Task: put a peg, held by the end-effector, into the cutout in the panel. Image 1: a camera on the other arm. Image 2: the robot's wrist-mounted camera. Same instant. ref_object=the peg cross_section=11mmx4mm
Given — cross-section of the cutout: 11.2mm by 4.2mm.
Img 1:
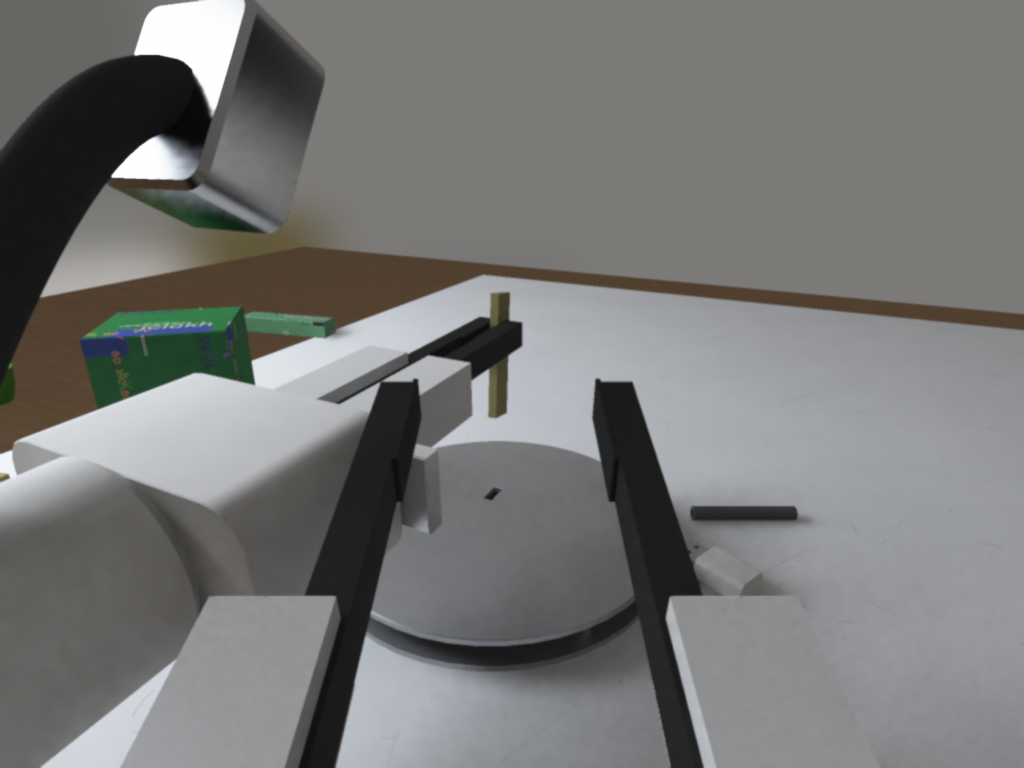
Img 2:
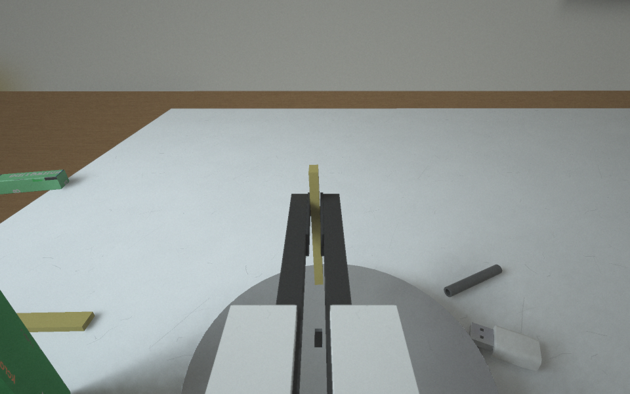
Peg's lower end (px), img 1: (497, 415)
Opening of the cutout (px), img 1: (493, 493)
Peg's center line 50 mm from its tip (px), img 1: (500, 305)
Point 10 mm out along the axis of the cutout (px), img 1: (492, 474)
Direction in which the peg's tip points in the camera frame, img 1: [-0.03, 0.97, 0.23]
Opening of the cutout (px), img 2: (318, 337)
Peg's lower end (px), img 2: (318, 277)
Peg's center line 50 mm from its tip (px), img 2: (314, 181)
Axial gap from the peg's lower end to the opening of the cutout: 38.8 mm
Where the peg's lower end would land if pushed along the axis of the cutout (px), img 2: (318, 329)
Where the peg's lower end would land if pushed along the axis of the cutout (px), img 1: (498, 488)
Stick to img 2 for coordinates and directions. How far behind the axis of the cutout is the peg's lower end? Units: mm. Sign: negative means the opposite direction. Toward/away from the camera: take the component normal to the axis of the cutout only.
4.9
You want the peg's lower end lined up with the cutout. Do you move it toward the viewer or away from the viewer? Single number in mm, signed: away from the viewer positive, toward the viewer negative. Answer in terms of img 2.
-4.9
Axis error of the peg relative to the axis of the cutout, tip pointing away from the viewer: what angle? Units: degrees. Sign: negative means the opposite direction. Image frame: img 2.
-8
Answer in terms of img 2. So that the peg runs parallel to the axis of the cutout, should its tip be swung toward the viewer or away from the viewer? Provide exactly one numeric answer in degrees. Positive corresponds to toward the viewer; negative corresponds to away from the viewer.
-8
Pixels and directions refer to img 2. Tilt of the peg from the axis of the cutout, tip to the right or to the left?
Right
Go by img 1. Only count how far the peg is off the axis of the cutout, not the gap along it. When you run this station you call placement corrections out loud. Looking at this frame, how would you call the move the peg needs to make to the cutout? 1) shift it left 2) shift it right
1
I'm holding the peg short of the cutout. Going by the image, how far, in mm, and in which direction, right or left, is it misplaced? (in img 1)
2.4 mm, right
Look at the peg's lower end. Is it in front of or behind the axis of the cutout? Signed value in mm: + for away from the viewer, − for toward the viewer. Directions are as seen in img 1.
4.2
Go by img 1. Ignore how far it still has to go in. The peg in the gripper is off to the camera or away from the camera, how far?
Away from the camera, 4.2 mm.
